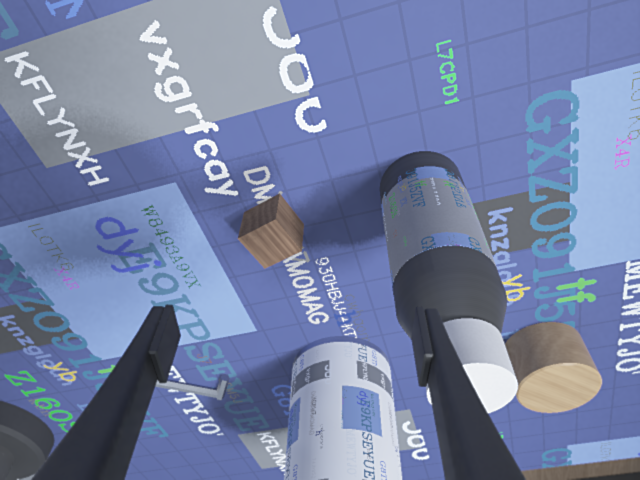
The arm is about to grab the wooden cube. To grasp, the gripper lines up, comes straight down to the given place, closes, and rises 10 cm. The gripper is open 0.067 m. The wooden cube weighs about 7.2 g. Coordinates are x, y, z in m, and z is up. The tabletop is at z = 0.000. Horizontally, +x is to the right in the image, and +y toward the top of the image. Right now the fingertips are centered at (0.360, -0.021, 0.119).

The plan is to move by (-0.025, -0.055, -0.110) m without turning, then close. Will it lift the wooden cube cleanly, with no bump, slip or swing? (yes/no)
yes

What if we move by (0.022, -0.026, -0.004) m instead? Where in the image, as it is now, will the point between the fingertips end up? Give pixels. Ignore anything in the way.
(367, 369)

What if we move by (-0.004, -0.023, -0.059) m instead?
(294, 251)
